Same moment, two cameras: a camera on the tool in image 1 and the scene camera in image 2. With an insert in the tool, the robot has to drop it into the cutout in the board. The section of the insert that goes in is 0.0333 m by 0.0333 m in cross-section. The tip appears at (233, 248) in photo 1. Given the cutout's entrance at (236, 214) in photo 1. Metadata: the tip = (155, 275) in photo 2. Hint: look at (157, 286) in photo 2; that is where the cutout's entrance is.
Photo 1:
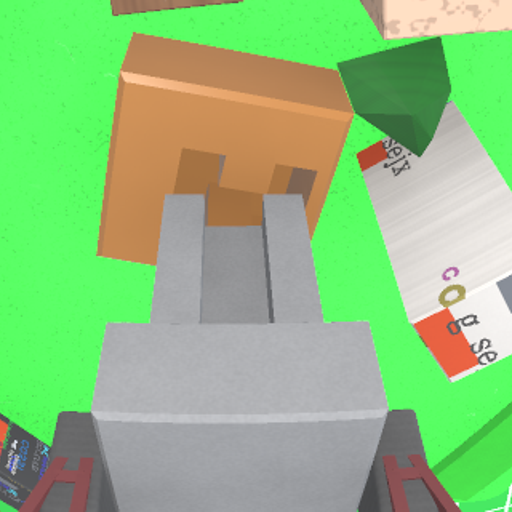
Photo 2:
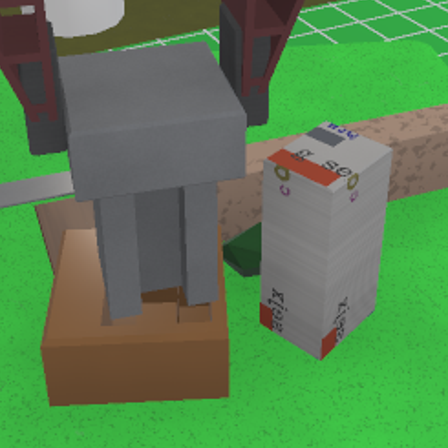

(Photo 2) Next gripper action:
Turn the insert 11° clockwise, as seen from its back end. Move the insert 4 mm away from the camera. Then guide it straight in.
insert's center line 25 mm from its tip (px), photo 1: (234, 317)
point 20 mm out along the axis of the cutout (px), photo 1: (238, 264)
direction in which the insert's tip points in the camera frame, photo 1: [0.00, -0.49, 0.87]
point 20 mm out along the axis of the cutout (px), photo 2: (154, 239)
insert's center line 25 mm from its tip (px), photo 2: (152, 212)
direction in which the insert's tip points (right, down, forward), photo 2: [-0.01, 0.87, 0.49]
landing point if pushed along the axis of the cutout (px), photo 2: (157, 295)
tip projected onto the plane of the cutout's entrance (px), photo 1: (232, 227)

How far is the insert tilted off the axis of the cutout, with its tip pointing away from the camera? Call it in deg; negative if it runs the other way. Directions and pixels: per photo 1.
0
